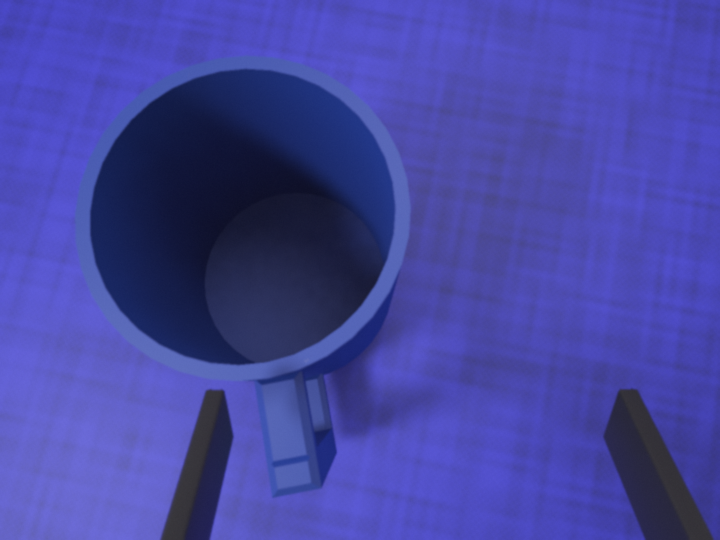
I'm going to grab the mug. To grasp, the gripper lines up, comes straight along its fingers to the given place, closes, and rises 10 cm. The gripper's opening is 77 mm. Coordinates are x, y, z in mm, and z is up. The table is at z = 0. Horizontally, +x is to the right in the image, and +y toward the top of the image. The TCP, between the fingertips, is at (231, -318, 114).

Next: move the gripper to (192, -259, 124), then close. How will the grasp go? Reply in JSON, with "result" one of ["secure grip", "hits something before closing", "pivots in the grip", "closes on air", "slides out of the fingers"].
{"result": "closes on air"}

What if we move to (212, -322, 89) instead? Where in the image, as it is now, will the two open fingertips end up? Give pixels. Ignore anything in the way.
(172, 420) and (487, 420)

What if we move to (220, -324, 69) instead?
(227, 423) and (505, 423)

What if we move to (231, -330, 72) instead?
(264, 446) and (550, 446)
